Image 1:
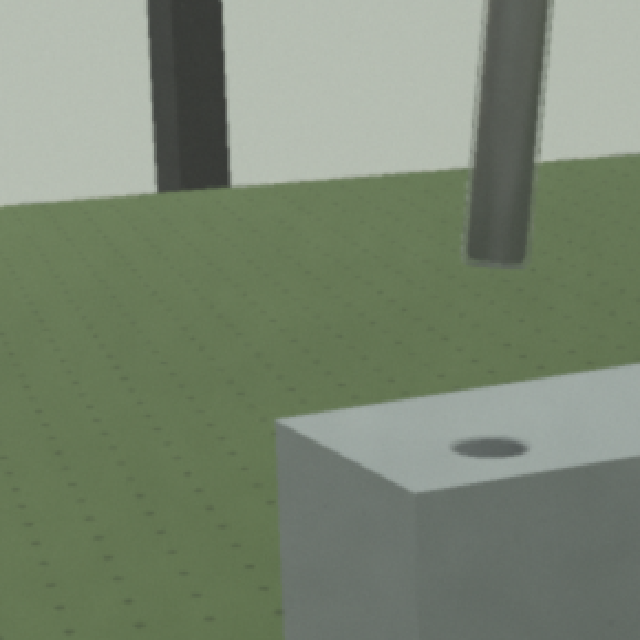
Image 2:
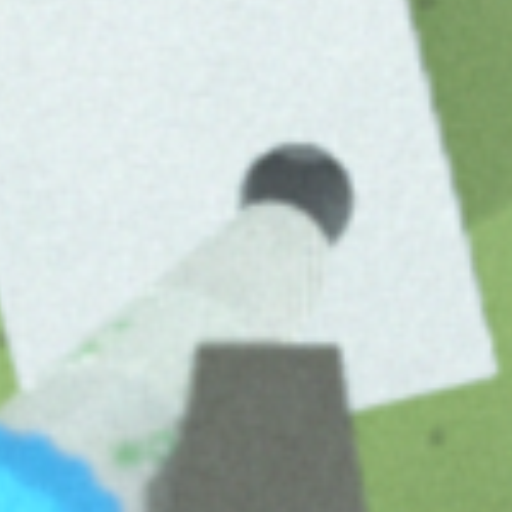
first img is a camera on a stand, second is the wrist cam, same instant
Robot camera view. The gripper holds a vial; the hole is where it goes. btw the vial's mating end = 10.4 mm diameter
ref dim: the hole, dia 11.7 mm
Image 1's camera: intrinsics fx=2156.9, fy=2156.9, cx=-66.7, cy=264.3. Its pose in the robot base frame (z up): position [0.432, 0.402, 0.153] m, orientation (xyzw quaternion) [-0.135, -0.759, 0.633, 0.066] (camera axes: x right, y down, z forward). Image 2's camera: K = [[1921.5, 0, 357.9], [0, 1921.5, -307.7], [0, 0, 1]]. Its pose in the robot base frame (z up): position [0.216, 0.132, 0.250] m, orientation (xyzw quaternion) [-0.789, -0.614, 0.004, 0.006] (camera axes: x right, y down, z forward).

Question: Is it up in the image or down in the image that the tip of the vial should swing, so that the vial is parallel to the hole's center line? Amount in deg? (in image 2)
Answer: up, 8°
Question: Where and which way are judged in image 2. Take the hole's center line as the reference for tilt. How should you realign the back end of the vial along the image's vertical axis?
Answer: Tilt it down
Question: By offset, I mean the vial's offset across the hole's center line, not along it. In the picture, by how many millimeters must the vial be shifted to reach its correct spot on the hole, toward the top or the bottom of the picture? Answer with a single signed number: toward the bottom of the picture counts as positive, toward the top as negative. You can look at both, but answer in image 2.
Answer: +2 mm
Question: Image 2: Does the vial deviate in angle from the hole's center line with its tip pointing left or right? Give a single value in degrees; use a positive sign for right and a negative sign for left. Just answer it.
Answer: 5
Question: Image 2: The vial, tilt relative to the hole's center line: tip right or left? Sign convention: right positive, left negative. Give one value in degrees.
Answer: 5
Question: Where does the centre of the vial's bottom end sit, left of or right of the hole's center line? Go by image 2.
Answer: left
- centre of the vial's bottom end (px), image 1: (495,265)
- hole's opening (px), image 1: (490,446)
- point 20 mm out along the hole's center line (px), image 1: (487,321)
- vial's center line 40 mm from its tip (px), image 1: (517,4)
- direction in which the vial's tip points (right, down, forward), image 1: [-0.06, 0.99, 0.10]
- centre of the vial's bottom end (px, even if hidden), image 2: (272,263)
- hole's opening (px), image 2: (297,201)
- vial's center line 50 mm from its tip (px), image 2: (168,382)
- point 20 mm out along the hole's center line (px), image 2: (290,256)
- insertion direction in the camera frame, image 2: [0.00, 0.01, 1.00]
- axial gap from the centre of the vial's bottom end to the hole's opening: 28 mm
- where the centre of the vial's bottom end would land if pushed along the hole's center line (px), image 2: (284,184)
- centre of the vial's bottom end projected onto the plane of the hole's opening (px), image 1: (499,443)
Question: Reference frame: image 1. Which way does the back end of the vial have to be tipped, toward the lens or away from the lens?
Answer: Toward the lens
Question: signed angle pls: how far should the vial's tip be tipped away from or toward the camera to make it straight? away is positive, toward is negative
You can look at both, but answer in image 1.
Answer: +7°
